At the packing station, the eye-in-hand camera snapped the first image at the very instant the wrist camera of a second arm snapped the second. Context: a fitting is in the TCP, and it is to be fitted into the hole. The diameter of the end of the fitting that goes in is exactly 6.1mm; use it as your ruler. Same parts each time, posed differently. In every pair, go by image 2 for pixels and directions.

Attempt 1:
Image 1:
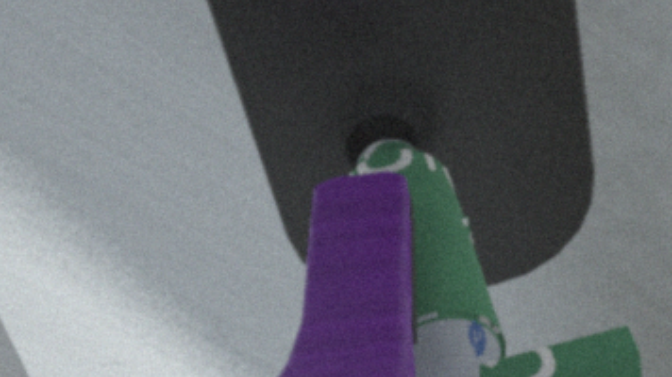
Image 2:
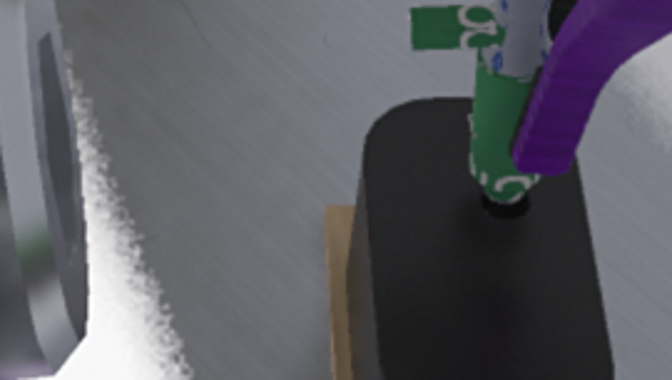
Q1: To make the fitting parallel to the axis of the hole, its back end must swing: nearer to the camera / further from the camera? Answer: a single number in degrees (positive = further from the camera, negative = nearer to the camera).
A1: -1

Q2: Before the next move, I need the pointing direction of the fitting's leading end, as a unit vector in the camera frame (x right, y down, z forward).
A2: [0.07, 0.68, 0.73]

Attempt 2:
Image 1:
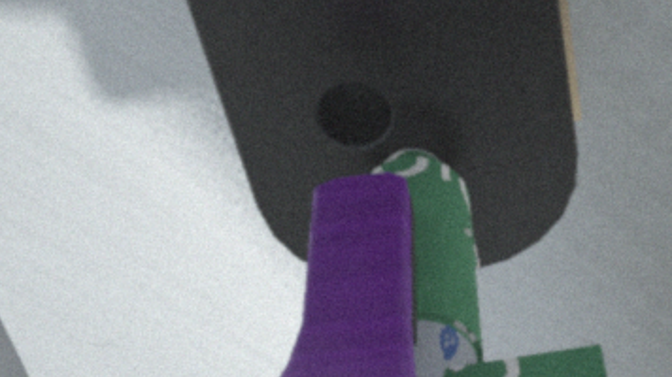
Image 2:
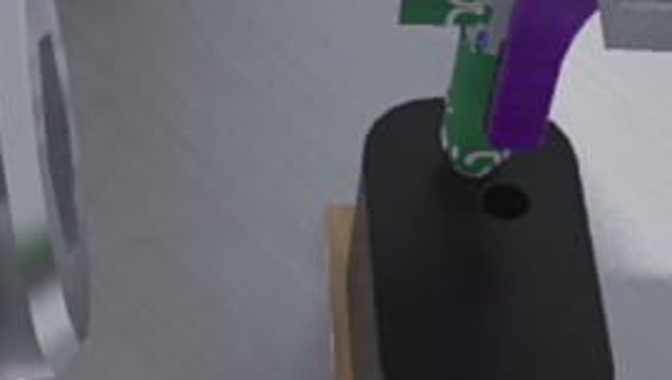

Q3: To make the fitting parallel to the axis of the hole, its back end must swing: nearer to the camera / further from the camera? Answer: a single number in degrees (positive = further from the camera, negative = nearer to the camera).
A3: 0

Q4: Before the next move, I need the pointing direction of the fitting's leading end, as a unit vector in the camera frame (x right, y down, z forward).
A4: [-0.01, 0.65, 0.76]
